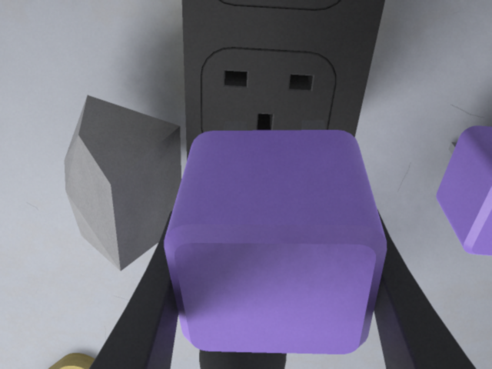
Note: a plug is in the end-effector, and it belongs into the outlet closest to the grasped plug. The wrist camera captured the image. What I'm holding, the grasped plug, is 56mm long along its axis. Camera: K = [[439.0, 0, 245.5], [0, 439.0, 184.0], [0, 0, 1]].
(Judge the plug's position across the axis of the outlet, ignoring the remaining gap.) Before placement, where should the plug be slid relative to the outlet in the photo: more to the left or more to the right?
It should be slid more to the left.
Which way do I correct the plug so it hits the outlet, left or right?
left
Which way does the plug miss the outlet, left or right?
right
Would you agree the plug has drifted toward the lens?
No
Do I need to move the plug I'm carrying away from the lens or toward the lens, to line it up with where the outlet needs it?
I need to move it toward the lens.
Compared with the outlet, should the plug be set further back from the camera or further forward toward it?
Further forward
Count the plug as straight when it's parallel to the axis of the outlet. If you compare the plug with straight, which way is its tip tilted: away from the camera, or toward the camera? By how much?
Toward the camera, 2 degrees
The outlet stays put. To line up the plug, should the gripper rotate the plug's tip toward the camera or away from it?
Rotate the tip 2° away from the camera.
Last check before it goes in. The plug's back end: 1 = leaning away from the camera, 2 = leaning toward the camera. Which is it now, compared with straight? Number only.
1
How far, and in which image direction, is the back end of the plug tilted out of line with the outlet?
2° to the left
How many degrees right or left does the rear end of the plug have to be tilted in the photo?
2° right.
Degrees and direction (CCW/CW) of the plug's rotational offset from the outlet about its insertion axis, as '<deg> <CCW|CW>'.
5 CCW
